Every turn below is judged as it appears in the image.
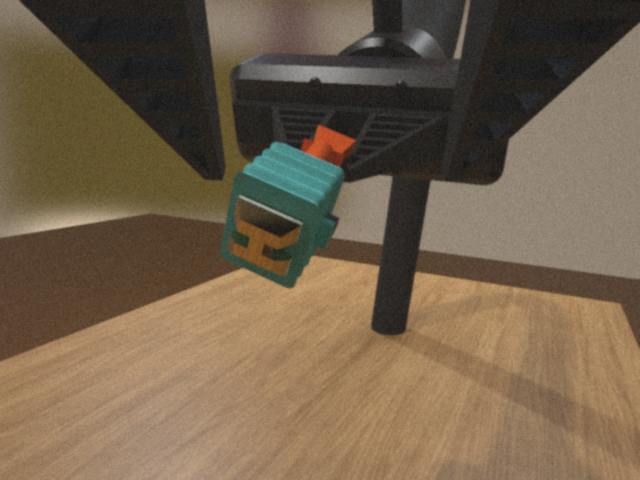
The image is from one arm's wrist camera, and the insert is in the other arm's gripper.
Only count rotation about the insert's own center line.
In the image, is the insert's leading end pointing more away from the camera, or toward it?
Toward

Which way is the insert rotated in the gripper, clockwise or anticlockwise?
Clockwise
